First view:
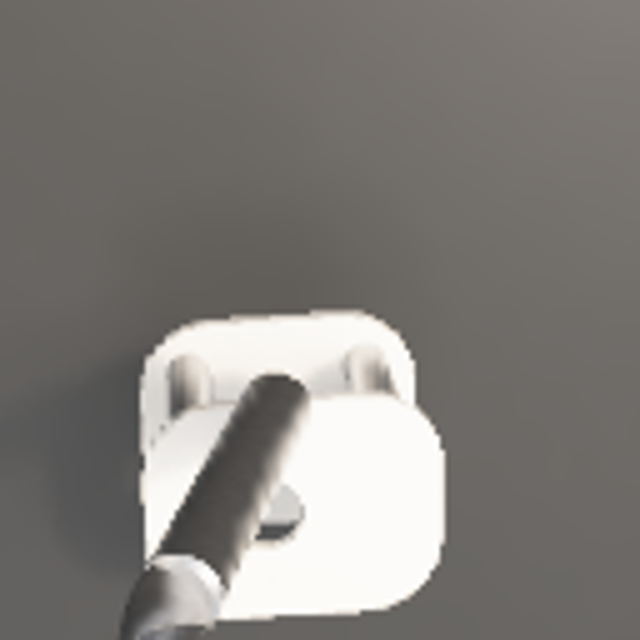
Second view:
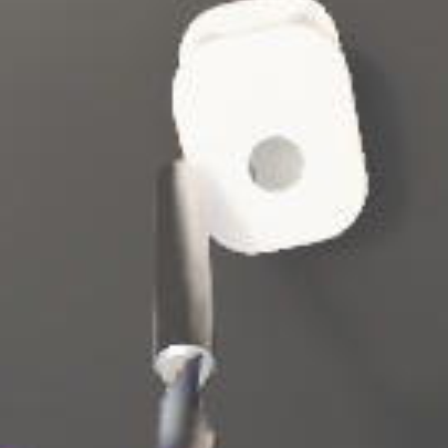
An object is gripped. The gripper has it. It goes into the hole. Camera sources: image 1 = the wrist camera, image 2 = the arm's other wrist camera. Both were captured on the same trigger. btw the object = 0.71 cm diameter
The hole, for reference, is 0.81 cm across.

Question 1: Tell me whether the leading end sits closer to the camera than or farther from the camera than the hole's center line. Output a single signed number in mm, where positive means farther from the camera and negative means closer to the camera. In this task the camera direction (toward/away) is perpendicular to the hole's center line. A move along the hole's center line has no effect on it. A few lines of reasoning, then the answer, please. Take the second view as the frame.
The second view: leading end at (180, 180), hole at (276, 165)
The first view: leading end at (278, 403), hole at (265, 515)
Let g be the gap along the axis, d the offset away from the second view's camera, and s the offset to the right in the second view
s ≈ -13.2 mm
In the second view it looks 0.9 mm out along the axis: 0.29 g + 0.95 d + 0.12 s = 0.9
In the first view it looks -10.6 mm out along the axis: 0.45 g - 0.31 d + 0.83 s = -10.6
Solving: g = 2.1 mm, d = 2.0 mm
Final answer: 2.0
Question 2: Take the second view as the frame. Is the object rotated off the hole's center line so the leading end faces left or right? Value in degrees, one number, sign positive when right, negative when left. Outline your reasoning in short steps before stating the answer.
Leading end at (180, 180)
50 mm back along its center line: (186, 431)
If it were straight, that would be at (160, 328)
The difference has a component of 26.0 px right
At about 9.24 px/mm, that's 26.0 / 9.24 = 2.8 mm
Its tail end leans asin(2.8 / 50) = 3° that way, so its leading end points left
Final answer: -3
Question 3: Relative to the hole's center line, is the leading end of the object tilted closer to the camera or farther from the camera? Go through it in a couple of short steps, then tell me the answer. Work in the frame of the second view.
Leading end at (180, 180)
50 mm back along its center line: (186, 431)
If it were straight, that would be at (160, 328)
The difference has a component of 109.8 px farther from the camera
At about 8.29 px/mm, that's 109.8 / 8.29 = 13.2 mm
Its tail end leans asin(13.2 / 50) = 15° that way, so its leading end points closer to the camera
Final answer: closer
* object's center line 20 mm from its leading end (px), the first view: (233, 491)
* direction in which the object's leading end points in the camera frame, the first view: [0.26, -0.51, 0.82]
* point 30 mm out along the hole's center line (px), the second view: (281, 240)
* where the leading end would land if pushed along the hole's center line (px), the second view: (181, 175)
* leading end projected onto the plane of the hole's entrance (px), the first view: (276, 394)
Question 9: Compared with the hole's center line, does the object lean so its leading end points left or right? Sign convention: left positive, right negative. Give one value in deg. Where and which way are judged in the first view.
-15
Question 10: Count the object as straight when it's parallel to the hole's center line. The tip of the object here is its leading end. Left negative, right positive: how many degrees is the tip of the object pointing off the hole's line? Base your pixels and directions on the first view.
15°
